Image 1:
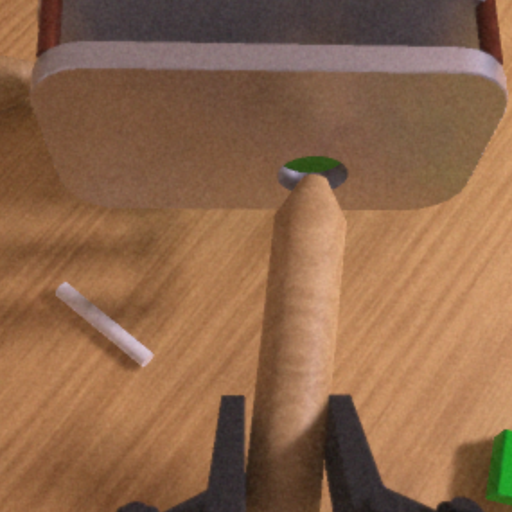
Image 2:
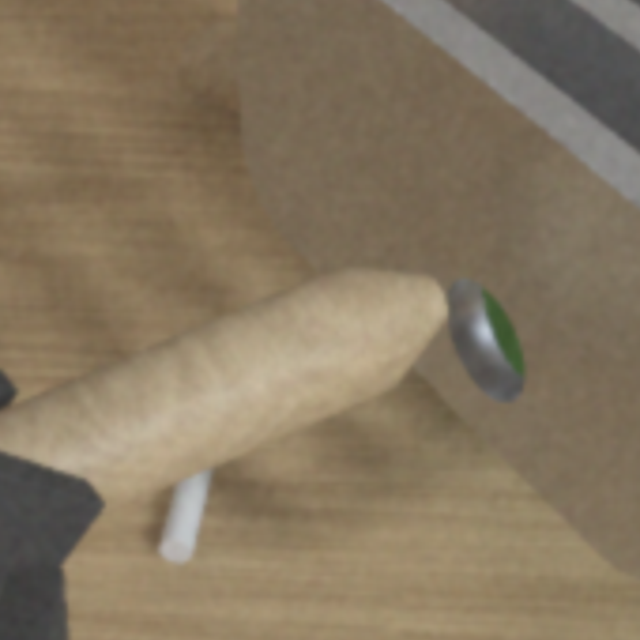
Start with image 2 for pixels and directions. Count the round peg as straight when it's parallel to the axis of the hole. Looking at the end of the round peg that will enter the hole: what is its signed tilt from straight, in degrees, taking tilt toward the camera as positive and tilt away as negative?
9°
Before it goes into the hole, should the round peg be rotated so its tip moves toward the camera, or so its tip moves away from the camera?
It should be rotated so its tip moves away from the camera.
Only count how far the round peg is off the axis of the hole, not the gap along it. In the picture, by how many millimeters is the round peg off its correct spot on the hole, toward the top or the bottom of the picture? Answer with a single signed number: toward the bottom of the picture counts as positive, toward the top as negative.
-8.5 mm
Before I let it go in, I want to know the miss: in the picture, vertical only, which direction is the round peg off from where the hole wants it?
Up
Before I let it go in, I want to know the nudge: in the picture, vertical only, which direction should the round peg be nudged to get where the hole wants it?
Down
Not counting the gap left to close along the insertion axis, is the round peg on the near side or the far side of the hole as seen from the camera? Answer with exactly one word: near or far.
near
